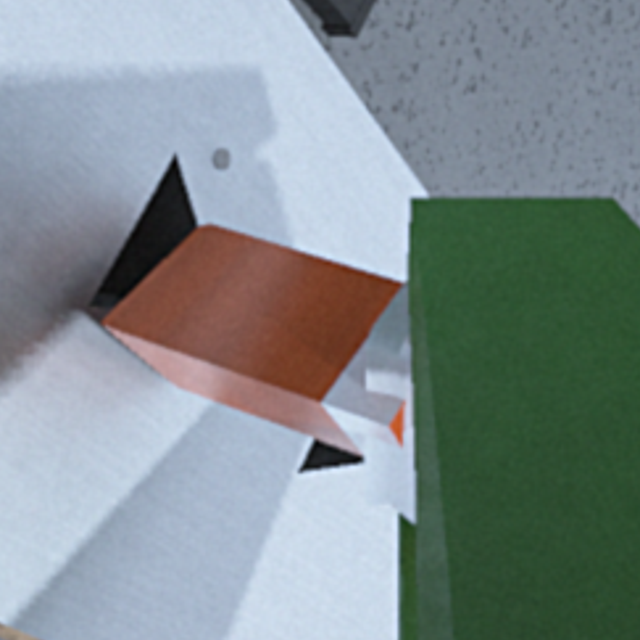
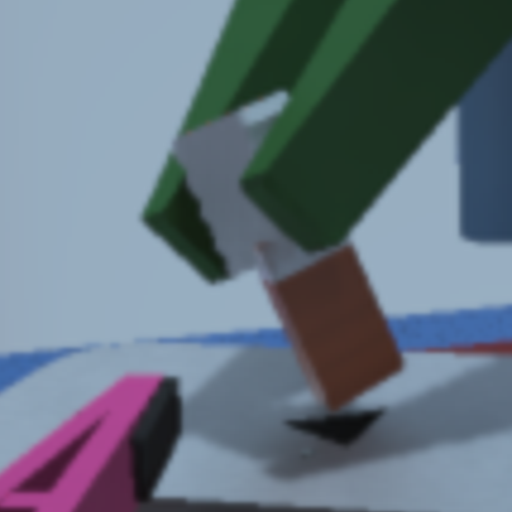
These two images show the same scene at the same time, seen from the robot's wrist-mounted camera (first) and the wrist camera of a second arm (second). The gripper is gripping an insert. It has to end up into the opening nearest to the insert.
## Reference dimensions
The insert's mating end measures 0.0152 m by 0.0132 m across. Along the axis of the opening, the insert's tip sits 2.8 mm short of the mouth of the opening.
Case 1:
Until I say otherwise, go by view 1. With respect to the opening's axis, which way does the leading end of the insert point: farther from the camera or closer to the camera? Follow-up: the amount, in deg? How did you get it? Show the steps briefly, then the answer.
If it were straight, the insert would be seen about 42° from end-on
It's seen about 61° from end-on
Its rear end leans 61 - 42 = 19° farther from the camera, so its leading end points closer to the camera
Answer: Closer, 19°

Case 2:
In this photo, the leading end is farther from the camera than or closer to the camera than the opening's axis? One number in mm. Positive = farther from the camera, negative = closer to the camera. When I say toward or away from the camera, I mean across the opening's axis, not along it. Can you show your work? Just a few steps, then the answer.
View 1: leading end at [159, 310], opening at [166, 257]
View 2: leading end at [352, 394], opening at [339, 425]
Let g be the gap along the axis, d the offset away from view 1's camera, and s the offset downward in view 1
s ≈ 4.6 mm
In view 1 it looks -0.1 mm out along the axis: 0.67 g + 0.75 d - 0.03 s = -0.1
In view 2 it looks 4.2 mm out along the axis: 0.94 g - 0.01 d + 0.33 s = 4.2
Solving: g = 2.8 mm, d = -2.5 mm
Answer: -2.5

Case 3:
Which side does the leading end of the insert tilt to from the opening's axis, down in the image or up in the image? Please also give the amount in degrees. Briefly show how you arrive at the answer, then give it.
Leading end at [159, 310]
20 mm back along its center line: [372, 383]
If it were straight, that would be at [341, 339]
The difference has a component of 42.7 px down in the image
At about 13.19 px/mm, that's 42.7 / 13.19 = 3.2 mm
Its rear end leans asin(3.2 / 20) = 9° that way, so its leading end points up in the image
Answer: Up, 9°

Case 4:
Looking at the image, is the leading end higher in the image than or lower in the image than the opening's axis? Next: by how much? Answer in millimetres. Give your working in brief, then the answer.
Leading end at [159, 310], opening at [166, 257]
Gap along the axis ≈ 2.8 mm
Pushed straight in, it lands at [137, 307]
Its miss has a component of 53.0 px down in the image
Scale that way ≈ 11.5 px/mm
Offset = 53.0 / 11.5 = 4.6 mm
Answer: Lower, 4.6 mm

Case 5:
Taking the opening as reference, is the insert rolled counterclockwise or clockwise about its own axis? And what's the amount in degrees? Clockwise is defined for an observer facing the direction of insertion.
Clockwise, 25°
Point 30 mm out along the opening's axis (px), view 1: [450, 289]
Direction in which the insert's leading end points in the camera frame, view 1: [-0.90, -0.29, 0.32]
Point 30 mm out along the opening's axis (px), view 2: [317, 215]
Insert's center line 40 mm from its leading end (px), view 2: [233, 130]
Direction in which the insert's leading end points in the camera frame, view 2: [0.39, 0.89, 0.22]
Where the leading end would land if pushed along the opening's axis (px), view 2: [354, 413]

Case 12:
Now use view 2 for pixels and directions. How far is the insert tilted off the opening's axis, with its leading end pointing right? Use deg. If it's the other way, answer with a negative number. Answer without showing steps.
18

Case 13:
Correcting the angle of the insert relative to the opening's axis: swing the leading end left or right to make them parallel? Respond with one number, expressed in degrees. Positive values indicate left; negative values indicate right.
18
